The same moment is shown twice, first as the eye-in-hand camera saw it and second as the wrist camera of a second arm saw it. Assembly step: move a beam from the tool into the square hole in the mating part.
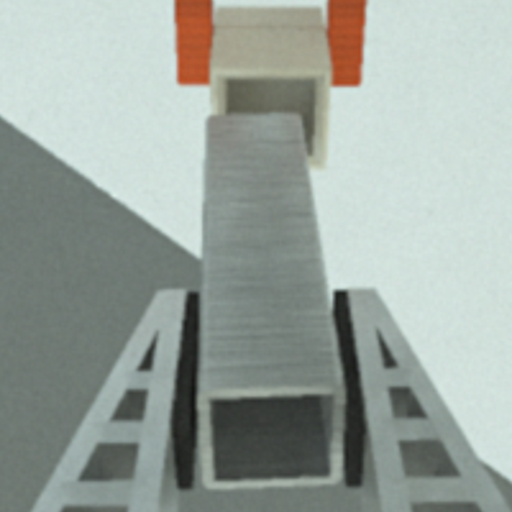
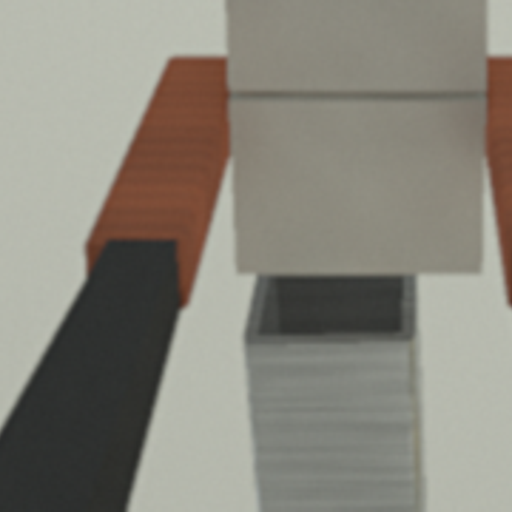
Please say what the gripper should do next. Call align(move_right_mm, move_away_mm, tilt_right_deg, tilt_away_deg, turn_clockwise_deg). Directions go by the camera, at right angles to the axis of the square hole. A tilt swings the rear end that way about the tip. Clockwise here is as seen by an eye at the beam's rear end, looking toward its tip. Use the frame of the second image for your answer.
align(3.5, -1.4, -2, 0, 1)
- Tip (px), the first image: [254, 154]
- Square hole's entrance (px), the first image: [270, 121]
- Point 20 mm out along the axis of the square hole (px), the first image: [271, 170]
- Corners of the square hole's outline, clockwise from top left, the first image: [224, 80], [317, 81], [313, 159], [225, 159]
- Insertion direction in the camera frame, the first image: [0.00, -0.49, 0.87]
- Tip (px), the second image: [334, 289]
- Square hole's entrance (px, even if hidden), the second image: [362, 208]
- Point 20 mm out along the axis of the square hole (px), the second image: [363, 353]
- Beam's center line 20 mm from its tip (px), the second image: [342, 427]
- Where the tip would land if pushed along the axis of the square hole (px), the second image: [333, 202]
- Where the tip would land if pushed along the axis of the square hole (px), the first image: [254, 125]
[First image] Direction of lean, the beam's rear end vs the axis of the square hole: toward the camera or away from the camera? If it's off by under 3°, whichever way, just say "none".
none
